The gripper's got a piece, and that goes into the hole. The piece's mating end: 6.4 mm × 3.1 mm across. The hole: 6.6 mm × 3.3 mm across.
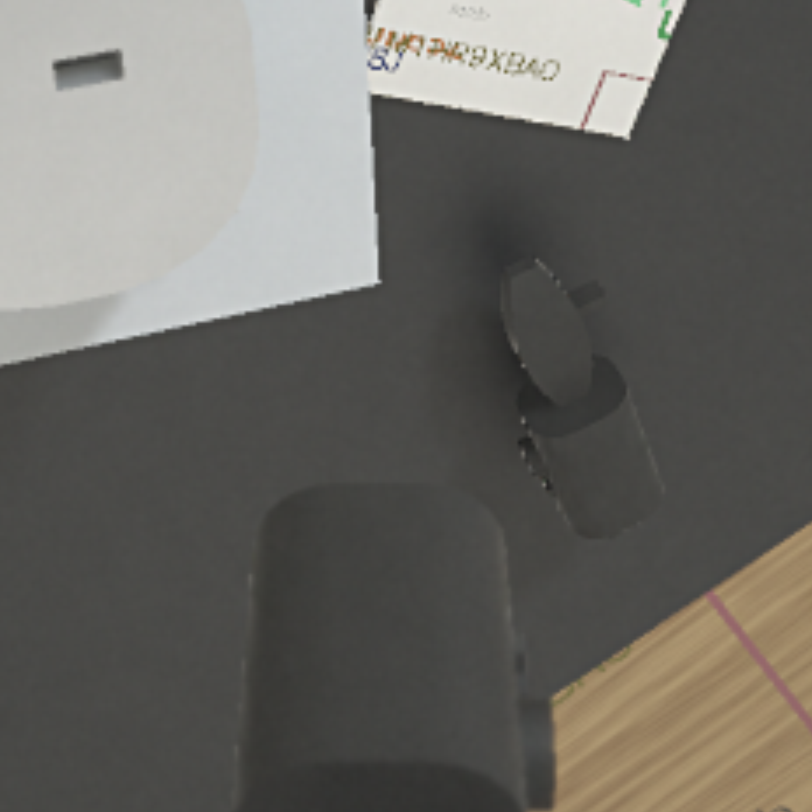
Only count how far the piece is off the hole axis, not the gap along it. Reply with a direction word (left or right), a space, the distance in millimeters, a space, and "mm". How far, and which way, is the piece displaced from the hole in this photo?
right 8.1 mm
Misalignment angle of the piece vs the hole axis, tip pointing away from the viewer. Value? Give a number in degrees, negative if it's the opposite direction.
6.1
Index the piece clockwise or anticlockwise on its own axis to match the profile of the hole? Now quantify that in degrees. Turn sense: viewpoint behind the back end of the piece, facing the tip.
2.8° anticlockwise
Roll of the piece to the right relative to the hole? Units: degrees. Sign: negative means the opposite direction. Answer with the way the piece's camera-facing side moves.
2.8
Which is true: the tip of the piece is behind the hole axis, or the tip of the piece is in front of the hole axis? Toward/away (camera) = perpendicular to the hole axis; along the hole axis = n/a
Behind
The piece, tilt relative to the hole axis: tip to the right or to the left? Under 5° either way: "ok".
Right
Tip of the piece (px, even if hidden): [379, 499]
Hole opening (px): [88, 70]
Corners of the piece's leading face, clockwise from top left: [344, 486], [413, 486], [413, 512], [344, 512]
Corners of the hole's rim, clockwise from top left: [52, 61], [121, 48], [124, 78], [56, 91]
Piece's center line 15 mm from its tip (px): [379, 651]
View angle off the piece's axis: 39.5°
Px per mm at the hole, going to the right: 10.6
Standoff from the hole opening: 62.5 mm
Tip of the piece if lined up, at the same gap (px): [246, 485]
